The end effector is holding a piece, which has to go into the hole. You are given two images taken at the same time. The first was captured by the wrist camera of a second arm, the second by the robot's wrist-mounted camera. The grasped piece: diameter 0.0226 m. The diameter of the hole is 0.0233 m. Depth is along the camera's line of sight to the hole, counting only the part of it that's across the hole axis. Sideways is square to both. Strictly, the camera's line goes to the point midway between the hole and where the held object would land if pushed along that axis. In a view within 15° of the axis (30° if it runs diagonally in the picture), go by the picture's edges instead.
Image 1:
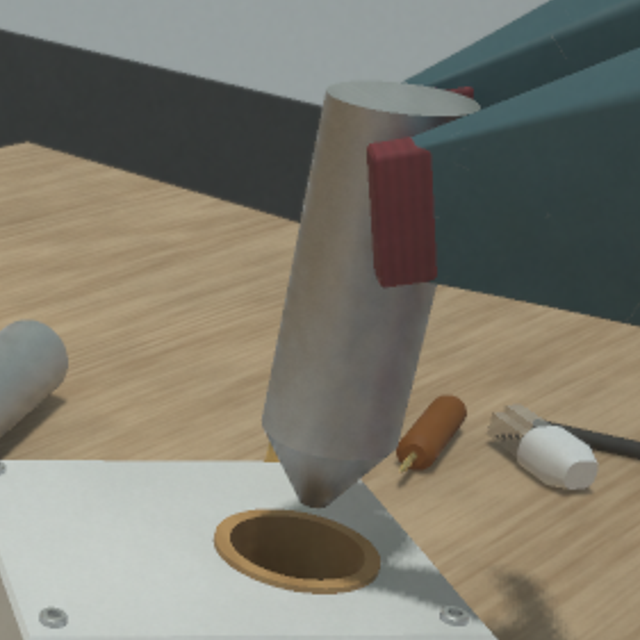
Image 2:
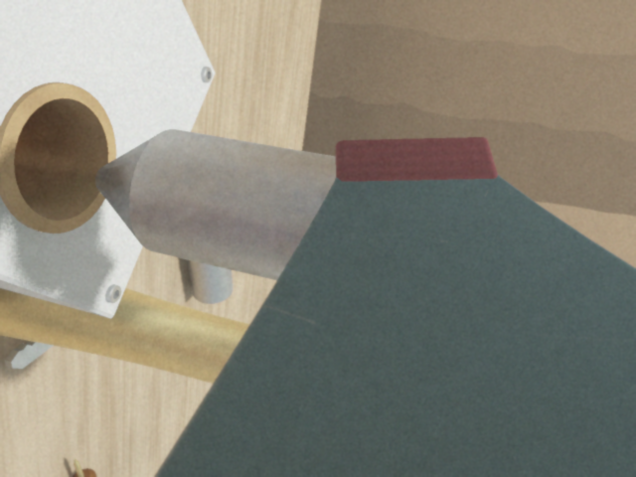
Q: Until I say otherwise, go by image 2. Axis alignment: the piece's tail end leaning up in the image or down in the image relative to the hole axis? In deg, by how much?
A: 0 degrees

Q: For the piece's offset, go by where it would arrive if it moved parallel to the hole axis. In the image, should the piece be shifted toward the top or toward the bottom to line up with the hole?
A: Toward the top

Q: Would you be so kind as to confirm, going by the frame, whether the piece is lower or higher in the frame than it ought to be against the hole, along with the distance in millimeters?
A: Lower, 2 mm

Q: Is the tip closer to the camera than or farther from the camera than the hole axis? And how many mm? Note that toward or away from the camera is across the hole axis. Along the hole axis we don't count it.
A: 0 mm

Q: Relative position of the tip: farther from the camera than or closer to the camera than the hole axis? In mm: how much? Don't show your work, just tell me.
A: 0 mm
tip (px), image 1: (313,501)
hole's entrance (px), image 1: (296,546)
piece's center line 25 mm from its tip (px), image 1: (342,368)
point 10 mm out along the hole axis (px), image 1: (307,496)
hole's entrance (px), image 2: (67,161)
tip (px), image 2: (104,178)
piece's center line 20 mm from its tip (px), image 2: (200,198)
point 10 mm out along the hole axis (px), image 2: (112,170)
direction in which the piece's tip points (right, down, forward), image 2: [-0.96, -0.20, 0.19]
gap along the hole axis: 8 mm
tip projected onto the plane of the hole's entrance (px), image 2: (66,170)
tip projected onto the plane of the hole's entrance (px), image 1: (304,544)
